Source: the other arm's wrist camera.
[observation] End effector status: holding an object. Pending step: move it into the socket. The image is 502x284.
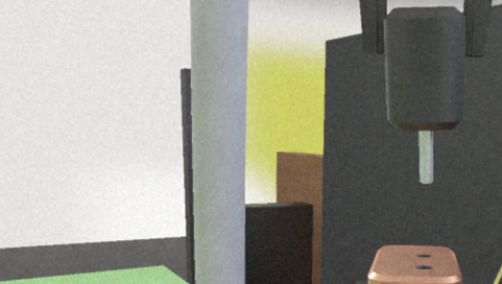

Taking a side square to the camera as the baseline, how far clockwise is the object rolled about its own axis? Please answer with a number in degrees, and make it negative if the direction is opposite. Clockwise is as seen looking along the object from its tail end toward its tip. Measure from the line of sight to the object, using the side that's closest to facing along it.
0
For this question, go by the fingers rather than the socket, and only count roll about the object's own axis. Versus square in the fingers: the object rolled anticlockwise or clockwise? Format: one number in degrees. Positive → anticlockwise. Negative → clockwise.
0
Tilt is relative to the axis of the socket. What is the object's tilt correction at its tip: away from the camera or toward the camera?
The tip needs 12° toward the camera.
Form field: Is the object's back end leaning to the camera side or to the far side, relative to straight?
The back end leans 12° to the camera side.
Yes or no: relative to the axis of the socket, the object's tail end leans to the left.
yes
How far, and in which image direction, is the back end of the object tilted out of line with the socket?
3° to the left
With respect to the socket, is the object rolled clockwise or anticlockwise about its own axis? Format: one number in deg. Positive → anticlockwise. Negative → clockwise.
0
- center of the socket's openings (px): (423, 261)
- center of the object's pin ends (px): (426, 175)
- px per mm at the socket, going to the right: 2.8
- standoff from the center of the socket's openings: 30.5 mm
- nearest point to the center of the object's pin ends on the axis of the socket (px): (426, 175)
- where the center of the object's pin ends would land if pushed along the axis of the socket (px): (423, 261)
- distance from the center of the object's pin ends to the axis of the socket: 0.1 mm
